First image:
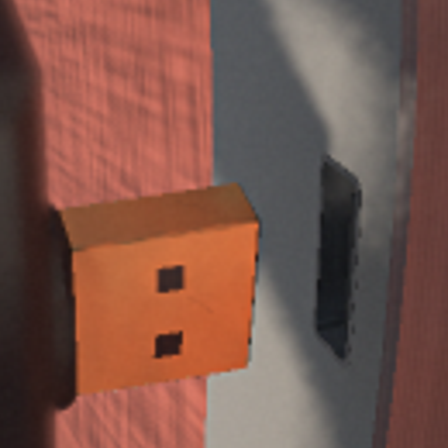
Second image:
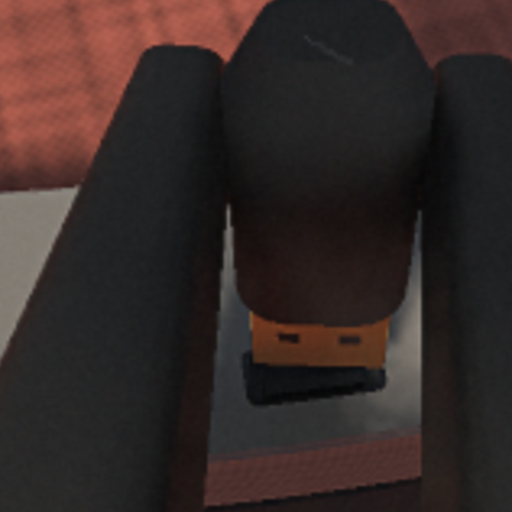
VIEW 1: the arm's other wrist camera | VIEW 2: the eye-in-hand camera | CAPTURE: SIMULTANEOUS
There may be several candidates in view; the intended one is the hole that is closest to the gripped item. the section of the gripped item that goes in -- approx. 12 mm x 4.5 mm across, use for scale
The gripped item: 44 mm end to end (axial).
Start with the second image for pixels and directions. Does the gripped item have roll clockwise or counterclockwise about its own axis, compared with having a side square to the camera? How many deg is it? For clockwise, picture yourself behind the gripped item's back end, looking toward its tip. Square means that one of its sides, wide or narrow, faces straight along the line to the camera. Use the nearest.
0 deg
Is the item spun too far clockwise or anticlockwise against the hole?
clockwise
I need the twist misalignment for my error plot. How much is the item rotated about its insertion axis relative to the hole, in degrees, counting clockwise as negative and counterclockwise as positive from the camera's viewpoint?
-12°
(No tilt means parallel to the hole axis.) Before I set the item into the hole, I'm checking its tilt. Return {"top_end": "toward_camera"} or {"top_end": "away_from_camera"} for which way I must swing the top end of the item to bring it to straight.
{"top_end": "toward_camera"}
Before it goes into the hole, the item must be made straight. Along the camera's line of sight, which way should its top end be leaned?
Toward the camera
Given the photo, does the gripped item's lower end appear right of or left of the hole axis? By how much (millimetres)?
0.1 mm right
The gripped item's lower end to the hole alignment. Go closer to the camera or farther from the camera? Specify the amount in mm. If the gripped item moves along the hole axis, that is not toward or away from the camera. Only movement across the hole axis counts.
0.0 mm
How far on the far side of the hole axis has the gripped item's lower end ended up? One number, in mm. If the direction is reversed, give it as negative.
0.0
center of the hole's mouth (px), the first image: (336,262)
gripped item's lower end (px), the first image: (245,277)
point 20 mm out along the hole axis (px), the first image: (44,309)
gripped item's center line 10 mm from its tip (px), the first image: (94,300)
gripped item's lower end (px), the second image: (319,345)
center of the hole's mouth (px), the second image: (313,371)
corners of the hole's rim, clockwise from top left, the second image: (245,355), (372,339), (382,385), (253,402)
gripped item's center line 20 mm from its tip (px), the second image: (323,231)
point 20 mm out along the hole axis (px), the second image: (328,281)
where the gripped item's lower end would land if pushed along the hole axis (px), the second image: (314,371)
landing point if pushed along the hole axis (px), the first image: (336,261)
